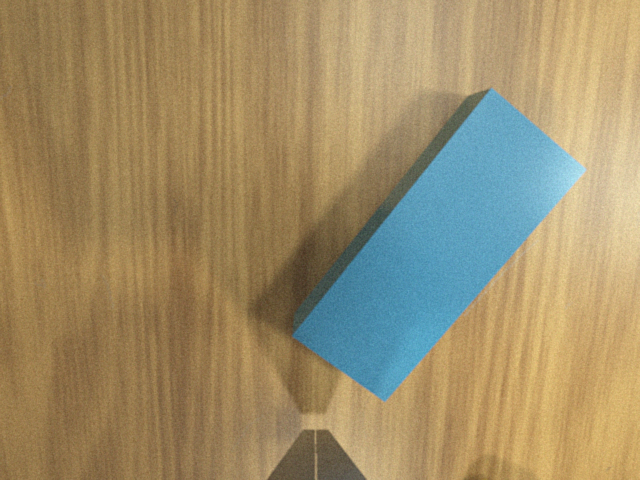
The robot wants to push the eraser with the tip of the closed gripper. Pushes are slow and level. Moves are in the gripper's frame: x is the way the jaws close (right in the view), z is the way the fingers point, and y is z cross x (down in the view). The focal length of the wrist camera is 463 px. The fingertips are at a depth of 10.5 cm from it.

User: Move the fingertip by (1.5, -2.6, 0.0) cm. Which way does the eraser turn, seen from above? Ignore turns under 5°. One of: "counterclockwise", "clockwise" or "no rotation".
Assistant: no rotation
